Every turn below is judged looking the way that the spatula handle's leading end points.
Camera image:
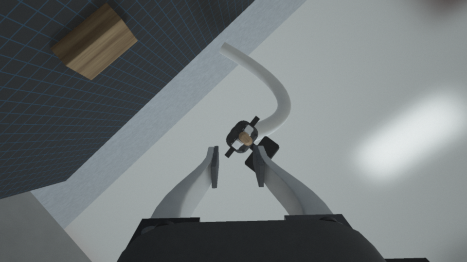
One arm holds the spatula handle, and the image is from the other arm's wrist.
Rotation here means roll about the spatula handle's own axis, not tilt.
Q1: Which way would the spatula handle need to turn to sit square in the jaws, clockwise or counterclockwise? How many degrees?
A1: clockwise, 8°

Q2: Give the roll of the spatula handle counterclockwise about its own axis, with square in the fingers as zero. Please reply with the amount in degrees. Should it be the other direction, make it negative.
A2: 8
